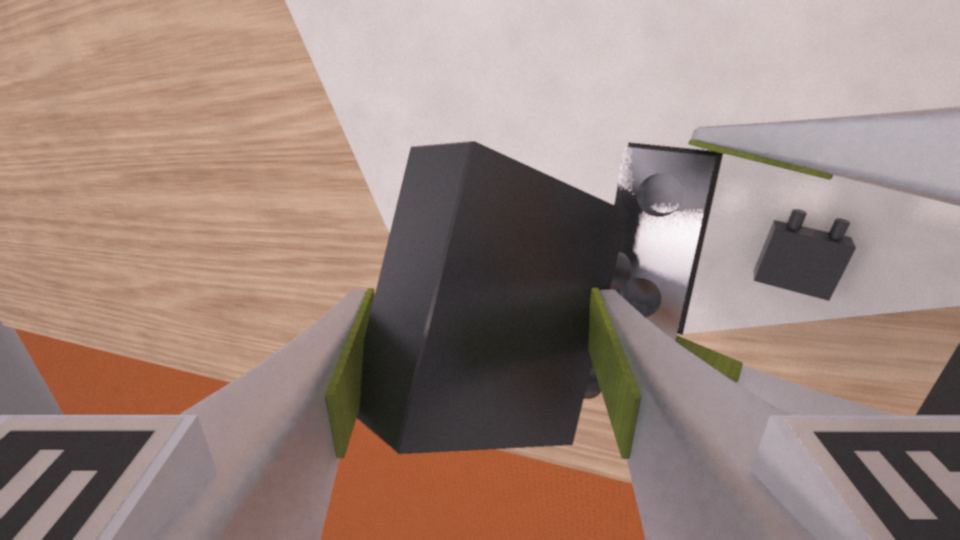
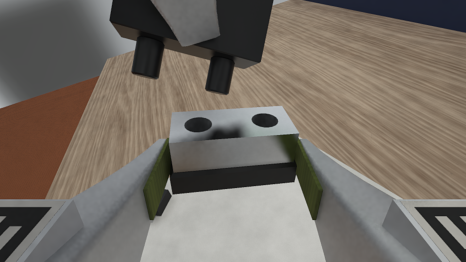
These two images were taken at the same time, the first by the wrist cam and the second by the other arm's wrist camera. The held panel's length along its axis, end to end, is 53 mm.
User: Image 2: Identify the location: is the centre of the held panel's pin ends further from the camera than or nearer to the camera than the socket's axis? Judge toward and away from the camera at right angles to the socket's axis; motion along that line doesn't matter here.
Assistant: Further

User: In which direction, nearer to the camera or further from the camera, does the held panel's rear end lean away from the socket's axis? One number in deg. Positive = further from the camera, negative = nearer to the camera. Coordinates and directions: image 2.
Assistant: 30

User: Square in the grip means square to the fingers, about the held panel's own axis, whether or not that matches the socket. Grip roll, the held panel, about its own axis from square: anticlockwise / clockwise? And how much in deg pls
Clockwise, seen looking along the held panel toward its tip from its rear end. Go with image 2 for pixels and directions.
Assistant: 21° clockwise

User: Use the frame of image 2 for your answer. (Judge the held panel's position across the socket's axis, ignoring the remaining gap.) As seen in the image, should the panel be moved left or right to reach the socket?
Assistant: Right

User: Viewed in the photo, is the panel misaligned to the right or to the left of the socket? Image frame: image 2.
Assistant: Left

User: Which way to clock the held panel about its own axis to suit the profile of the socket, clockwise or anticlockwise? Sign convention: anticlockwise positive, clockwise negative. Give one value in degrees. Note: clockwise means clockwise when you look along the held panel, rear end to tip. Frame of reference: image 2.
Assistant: -3
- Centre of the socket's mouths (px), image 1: [649, 247]
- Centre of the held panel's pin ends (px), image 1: [602, 325]
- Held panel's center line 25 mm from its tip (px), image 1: [525, 310]
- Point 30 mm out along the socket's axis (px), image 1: [629, 272]
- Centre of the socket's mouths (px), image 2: [232, 122]
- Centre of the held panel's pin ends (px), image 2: [182, 85]
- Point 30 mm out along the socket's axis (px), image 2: [233, 37]
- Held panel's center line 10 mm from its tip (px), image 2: [187, 56]
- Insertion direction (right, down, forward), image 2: [-0.02, 0.82, 0.57]
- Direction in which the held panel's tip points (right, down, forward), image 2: [-0.20, 0.98, 0.07]
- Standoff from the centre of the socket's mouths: 13 mm
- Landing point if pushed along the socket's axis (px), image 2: [185, 117]
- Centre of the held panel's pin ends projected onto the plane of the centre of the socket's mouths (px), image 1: [613, 310]

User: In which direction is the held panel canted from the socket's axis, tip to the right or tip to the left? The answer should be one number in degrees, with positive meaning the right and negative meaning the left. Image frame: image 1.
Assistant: 26

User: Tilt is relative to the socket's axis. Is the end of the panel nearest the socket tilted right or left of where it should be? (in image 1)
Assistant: right
